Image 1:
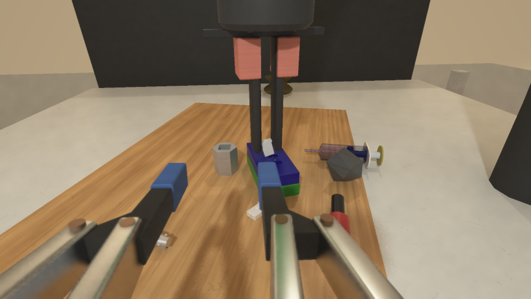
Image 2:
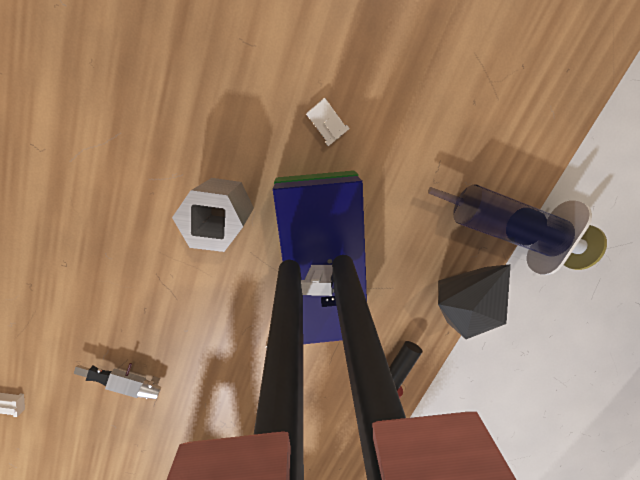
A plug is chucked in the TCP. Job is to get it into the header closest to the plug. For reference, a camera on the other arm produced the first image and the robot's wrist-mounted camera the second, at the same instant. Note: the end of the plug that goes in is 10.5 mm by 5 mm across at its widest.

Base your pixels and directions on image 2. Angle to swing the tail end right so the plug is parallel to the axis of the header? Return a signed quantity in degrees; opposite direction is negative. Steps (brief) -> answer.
Tip at [323, 269]
10 mm back along its center line: [319, 280]
If it were straight, that would be at [324, 280]
The difference has a component of 5.7 px left
At about 2.47 px/mm, that's 5.7 / 2.47 = 2.3 mm
Its tail end leans asin(2.3 / 10) = 13° that way, so its tip points right
So: +13

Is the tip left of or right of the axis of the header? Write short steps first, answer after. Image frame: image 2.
Tip at [323, 269], header at [330, 272]
Gap along the axis ≈ 1.3 mm
Pushed straight in, it lands at [323, 268]
Its miss has a component of 6.6 px left
Scale that way ≈ 2.27 px/mm
Offset = 6.6 / 2.27 = 2.9 mm
So: left

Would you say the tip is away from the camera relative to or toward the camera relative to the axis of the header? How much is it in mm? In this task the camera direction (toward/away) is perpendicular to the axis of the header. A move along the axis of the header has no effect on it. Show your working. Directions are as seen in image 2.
Image 2: tip at [323, 269], header at [330, 272]
Image 1: tip at [269, 154], header at [272, 156]
Let g be the gap along the axis, d the offset away from image 2's camera, and s the offset to the right in image 2
s ≈ -2.9 mm
In image 2 it looks -1.5 mm out along the axis: 0.45 g + 0.89 d + 0.02 s = -1.5
In image 1 it looks 1.7 mm out along the axis: 0.88 g - 0.45 d + 0.16 s = 1.7
Solving: g = 1.3 mm, d = -2.3 mm
So: toward, 2.3 mm
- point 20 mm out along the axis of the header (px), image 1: [272, 138]
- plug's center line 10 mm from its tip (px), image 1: [267, 146]
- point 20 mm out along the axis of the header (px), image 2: [334, 295]
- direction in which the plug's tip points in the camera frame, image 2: [0.17, -0.35, 0.92]
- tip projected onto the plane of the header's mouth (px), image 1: [269, 155]
